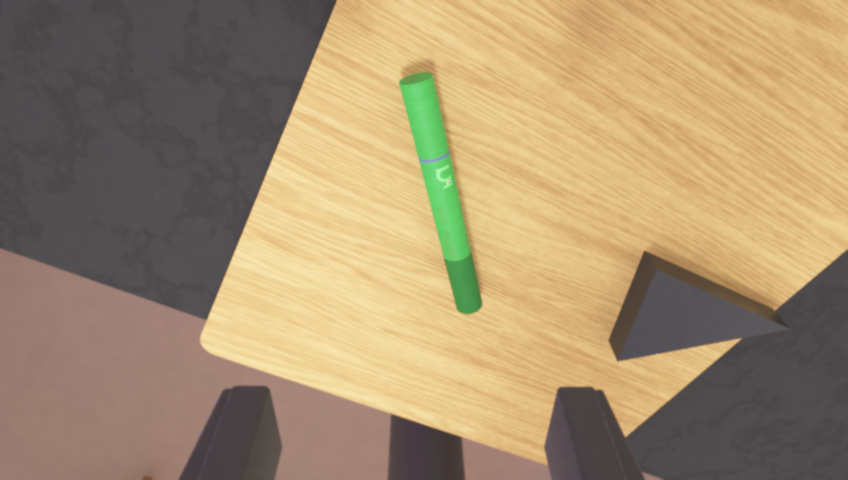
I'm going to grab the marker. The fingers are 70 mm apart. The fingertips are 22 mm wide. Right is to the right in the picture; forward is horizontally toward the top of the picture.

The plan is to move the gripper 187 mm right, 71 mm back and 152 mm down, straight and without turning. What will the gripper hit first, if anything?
The triangular block

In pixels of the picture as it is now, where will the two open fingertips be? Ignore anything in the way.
[679, 274] and [799, 274]

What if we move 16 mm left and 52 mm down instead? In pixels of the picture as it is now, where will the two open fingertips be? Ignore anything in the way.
[264, 290] and [471, 291]

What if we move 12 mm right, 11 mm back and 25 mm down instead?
[339, 371] and [566, 372]

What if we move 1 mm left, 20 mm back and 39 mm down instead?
[309, 360] and [514, 360]

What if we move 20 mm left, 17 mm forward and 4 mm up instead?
[175, 384] and [478, 384]

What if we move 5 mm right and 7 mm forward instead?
[292, 399] and [573, 399]

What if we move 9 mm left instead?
[241, 418] and [514, 418]
